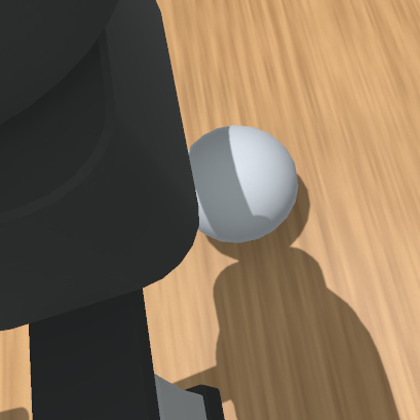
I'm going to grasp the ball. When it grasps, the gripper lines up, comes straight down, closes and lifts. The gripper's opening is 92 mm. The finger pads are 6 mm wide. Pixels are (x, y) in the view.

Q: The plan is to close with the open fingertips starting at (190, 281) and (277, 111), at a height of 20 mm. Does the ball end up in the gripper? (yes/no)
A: yes
